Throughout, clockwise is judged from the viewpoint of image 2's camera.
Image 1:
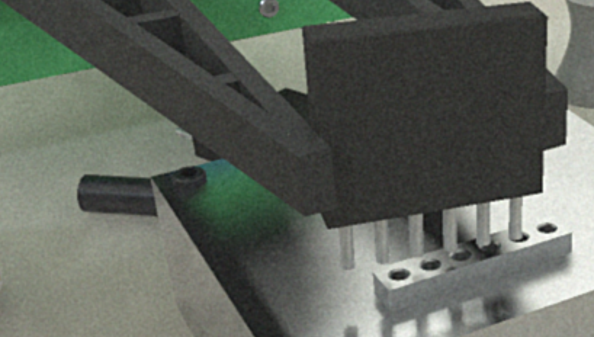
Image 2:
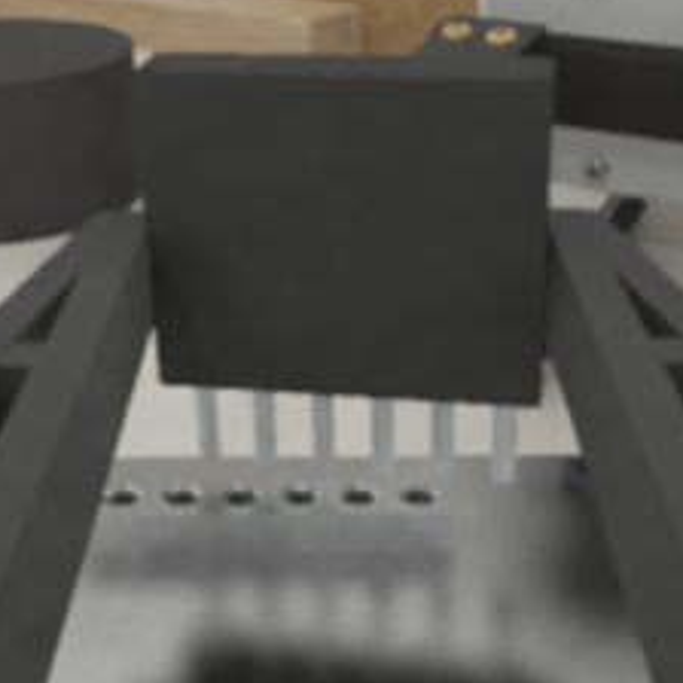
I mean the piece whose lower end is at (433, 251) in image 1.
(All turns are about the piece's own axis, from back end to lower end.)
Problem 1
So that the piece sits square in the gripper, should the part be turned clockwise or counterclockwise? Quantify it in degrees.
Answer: counterclockwise, 10°
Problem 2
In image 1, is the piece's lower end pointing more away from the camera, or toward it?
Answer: away
